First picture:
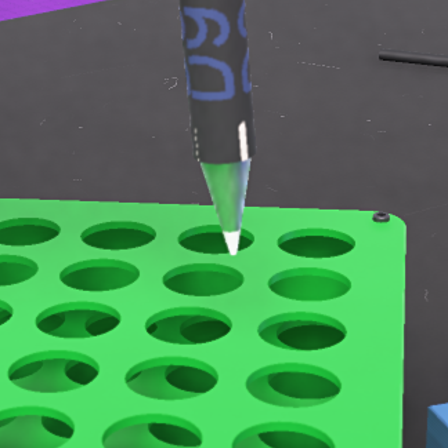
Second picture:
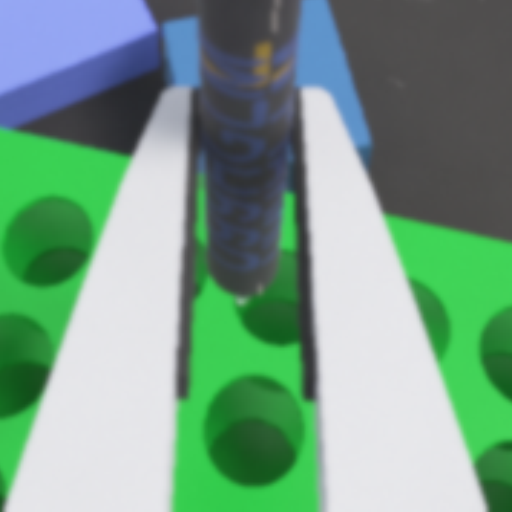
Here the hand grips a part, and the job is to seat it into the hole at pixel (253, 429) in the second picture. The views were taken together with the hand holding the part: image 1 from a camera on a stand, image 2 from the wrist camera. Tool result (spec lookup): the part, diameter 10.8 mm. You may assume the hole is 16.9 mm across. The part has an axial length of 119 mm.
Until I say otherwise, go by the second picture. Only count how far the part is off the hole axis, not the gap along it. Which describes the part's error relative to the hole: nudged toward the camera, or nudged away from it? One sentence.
It's nudged away from the camera.
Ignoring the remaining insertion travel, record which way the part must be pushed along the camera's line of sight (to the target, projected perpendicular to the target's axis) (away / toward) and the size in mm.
Toward, 11.5 mm
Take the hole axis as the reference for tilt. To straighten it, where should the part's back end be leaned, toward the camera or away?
It should be leaned away from the camera.
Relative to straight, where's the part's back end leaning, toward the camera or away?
It's leaning toward the camera.
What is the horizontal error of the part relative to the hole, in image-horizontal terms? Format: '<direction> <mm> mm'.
left 2.6 mm
